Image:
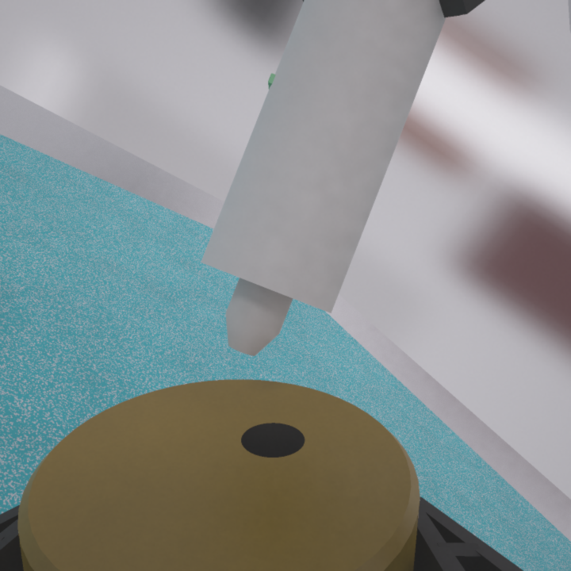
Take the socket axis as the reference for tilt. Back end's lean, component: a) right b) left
a
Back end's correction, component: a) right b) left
b
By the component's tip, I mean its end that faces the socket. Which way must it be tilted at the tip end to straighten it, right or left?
right
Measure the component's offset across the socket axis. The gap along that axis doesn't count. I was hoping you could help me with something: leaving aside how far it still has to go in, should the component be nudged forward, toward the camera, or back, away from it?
forward
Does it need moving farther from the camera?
No.
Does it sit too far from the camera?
Yes.
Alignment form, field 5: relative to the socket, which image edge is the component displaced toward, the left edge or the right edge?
Left edge
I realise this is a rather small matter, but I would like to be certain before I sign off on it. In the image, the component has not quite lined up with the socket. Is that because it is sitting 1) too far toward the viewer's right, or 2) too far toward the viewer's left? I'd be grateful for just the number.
2
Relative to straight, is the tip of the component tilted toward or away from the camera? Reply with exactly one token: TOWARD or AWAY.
TOWARD
